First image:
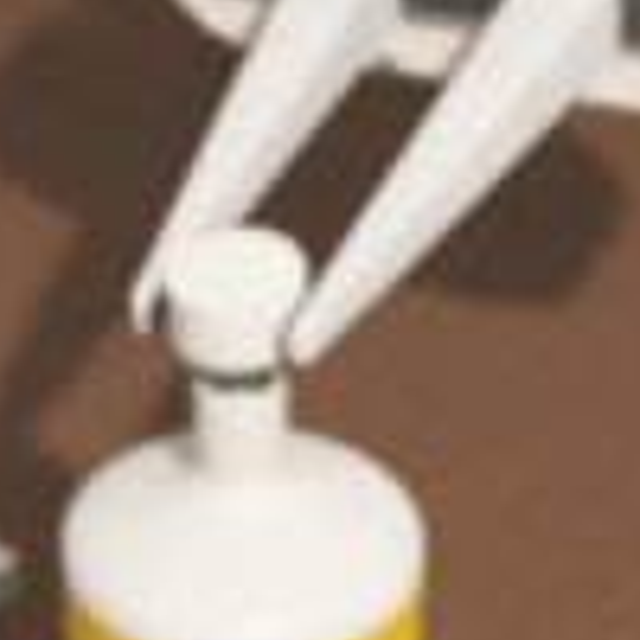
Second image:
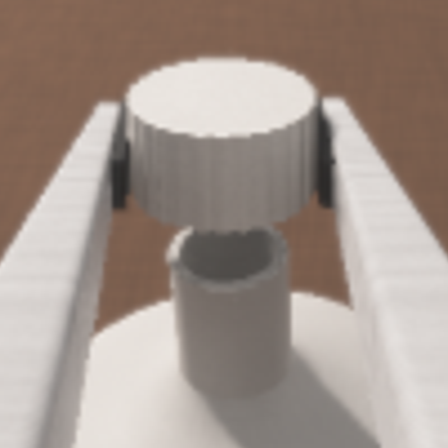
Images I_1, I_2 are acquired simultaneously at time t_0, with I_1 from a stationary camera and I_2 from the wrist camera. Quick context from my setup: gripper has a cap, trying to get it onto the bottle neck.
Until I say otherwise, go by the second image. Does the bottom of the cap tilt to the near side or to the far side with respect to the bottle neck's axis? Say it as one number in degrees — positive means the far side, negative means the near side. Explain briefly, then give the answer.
Bottom at [222, 184]
10 mm back along its center line: [221, 107]
If it were straight, that would be at [218, 110]
The difference has a component of 3.7 px to the far side
At about 4.37 px/mm, that's 3.7 / 4.37 = 0.8 mm
Its back end leans asin(0.8 / 10) = 5° that way, so its bottom points to the near side
So: -5
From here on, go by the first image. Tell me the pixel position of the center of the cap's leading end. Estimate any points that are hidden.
[239, 329]
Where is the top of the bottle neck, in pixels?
[239, 377]
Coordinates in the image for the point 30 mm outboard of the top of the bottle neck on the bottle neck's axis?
[238, 215]
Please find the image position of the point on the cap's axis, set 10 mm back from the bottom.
[234, 277]
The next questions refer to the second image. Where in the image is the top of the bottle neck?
[228, 249]
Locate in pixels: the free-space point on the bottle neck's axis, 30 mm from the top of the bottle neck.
[213, 27]
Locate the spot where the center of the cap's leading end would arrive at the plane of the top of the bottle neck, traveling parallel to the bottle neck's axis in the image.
[227, 248]
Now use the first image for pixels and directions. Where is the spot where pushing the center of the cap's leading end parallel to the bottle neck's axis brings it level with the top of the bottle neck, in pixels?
[240, 378]
